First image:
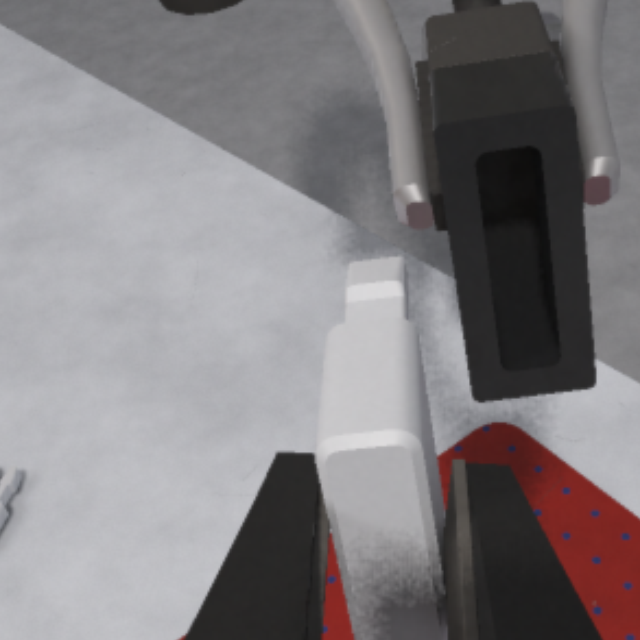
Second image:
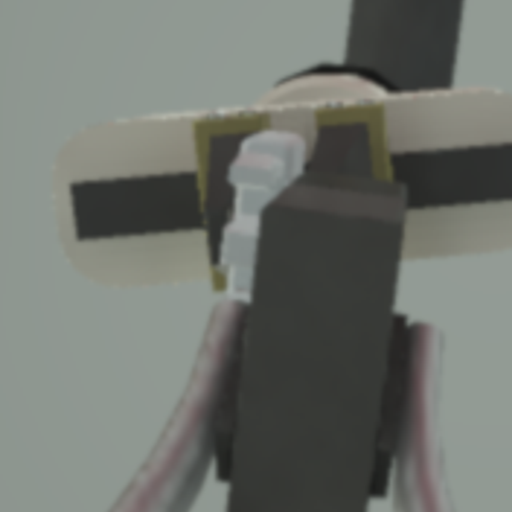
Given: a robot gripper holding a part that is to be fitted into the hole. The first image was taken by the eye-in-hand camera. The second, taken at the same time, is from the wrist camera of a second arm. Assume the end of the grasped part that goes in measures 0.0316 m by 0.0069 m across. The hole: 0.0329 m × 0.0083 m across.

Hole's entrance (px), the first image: [520, 265]
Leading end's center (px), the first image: [392, 356]
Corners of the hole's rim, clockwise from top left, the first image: [473, 153], [540, 144], [561, 365], [501, 372]
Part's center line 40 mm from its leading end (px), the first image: [391, 575]
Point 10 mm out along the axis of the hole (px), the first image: [527, 303]
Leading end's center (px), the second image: [242, 249]
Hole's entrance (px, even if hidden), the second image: [338, 303]
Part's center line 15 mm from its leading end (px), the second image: [255, 235]
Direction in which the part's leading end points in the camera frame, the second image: [0.07, 0.13, -0.99]
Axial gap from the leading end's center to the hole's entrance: 10.3 mm
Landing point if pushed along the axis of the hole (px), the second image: [232, 259]
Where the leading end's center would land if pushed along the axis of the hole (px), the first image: [392, 315]
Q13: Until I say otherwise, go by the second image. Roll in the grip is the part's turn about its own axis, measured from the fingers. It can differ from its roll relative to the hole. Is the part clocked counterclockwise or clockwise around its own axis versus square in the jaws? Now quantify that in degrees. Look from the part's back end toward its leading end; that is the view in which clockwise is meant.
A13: Counterclockwise, 12 deg
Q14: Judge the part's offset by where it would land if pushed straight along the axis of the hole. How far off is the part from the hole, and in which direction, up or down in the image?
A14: 7.5 mm up
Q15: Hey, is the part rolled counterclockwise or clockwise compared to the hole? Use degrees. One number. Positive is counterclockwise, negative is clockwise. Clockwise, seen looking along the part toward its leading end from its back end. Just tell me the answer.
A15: -1
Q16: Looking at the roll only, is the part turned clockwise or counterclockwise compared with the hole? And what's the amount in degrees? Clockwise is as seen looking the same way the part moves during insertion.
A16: Clockwise, 1 deg
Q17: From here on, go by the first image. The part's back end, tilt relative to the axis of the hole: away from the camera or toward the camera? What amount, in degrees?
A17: 0 deg
